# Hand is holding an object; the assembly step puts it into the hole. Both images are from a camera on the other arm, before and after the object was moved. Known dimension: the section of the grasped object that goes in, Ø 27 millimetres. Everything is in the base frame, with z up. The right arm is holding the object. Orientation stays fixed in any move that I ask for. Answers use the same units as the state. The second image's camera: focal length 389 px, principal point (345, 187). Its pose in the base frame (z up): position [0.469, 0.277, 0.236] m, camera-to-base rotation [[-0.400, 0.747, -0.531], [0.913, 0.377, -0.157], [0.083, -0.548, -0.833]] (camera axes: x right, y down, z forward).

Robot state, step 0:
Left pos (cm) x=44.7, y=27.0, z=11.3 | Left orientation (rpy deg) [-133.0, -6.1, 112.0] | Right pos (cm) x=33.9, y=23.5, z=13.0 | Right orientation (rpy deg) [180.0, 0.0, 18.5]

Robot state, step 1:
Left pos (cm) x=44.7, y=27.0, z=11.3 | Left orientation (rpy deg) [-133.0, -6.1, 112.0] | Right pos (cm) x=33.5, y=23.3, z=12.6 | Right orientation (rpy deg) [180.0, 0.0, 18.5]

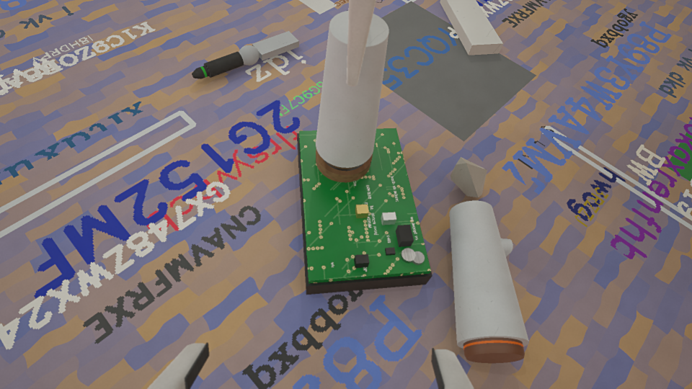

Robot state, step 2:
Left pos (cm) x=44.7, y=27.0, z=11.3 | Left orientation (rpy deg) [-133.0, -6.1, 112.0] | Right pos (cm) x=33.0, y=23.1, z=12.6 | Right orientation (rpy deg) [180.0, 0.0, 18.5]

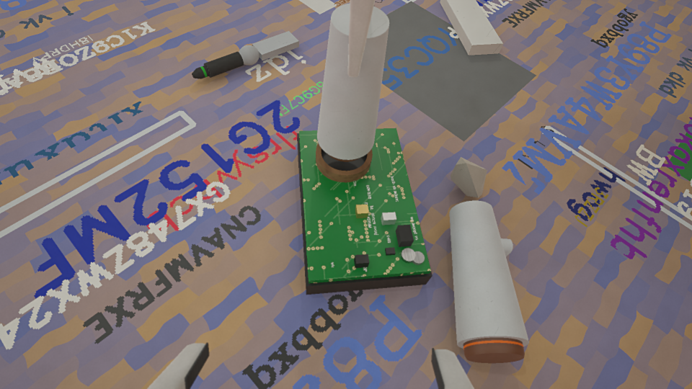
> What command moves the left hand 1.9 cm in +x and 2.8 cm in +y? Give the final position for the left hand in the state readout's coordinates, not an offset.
x=46.6, y=29.8, z=11.3

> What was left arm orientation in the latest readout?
[-133.0, -6.1, 112.0]

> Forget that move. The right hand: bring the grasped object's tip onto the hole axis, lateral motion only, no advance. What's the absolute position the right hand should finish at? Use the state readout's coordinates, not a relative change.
x=33.0, y=23.1, z=12.6
